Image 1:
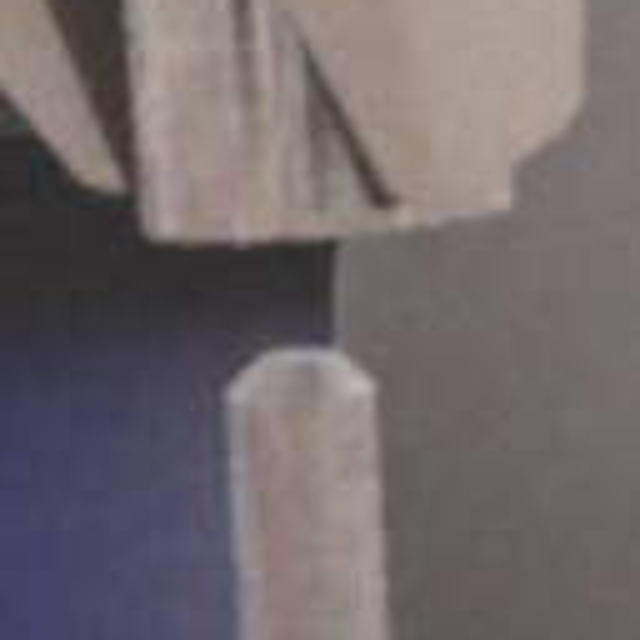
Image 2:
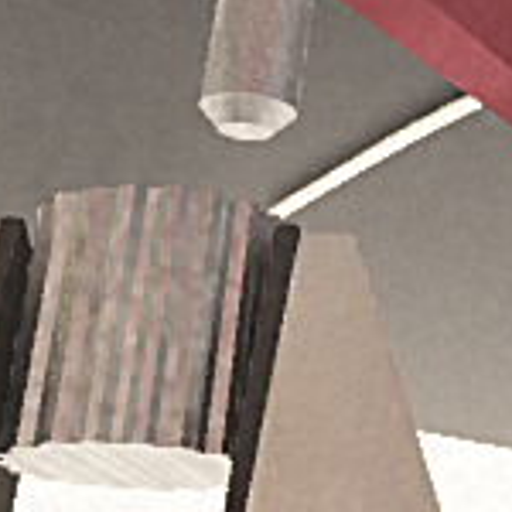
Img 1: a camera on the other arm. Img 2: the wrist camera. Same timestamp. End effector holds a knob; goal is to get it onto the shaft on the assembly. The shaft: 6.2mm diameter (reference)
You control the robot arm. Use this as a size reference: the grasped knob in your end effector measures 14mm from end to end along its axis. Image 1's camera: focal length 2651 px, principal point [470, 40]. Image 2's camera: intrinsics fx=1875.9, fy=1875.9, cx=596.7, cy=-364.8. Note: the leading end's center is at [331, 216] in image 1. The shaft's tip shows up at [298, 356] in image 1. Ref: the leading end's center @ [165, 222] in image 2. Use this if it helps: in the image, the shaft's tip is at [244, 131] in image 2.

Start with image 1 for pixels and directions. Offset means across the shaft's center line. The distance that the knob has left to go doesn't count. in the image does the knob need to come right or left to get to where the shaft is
left
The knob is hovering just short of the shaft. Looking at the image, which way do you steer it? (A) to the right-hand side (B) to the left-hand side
B
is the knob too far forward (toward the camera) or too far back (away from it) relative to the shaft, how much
too far forward, 3.5 mm
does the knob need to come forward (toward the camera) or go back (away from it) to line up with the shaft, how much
back, 3.5 mm
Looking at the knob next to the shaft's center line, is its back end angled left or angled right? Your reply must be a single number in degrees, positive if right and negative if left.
-1
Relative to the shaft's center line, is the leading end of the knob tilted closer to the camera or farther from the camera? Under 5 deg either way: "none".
none
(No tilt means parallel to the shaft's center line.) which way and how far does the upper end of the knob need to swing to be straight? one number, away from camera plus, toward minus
-2°
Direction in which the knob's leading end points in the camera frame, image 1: [0.08, 1.00, 0.04]
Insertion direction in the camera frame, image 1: [0.05, 1.00, 0.07]
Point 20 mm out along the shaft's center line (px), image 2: [188, 467]
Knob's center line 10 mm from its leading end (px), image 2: [139, 393]
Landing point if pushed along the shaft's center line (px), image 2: [183, 123]
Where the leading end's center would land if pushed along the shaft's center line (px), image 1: [339, 369]
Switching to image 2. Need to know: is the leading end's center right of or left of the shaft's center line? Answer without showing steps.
Left
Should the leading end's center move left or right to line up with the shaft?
Right
